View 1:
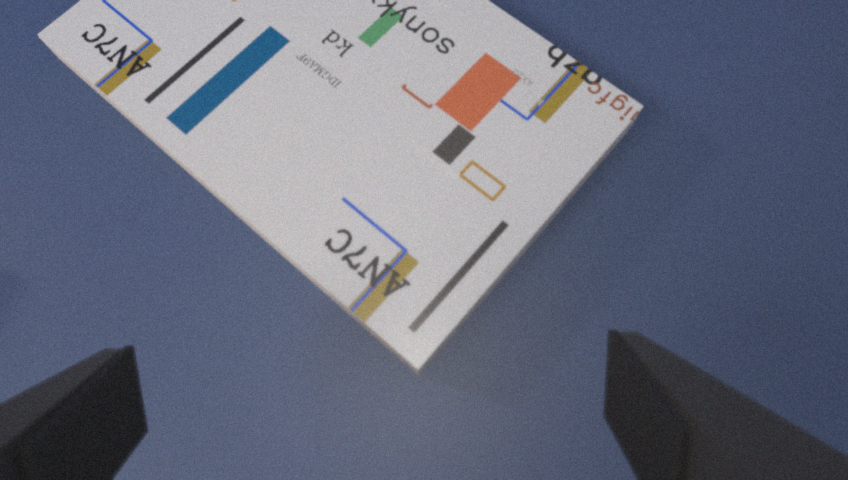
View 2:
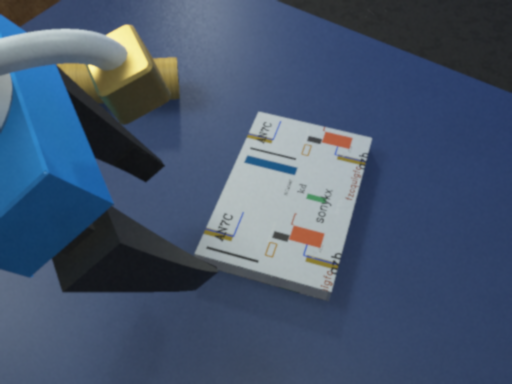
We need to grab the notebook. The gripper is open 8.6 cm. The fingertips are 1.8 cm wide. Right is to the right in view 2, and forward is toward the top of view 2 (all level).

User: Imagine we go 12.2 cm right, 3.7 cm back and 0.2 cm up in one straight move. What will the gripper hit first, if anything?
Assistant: Nothing
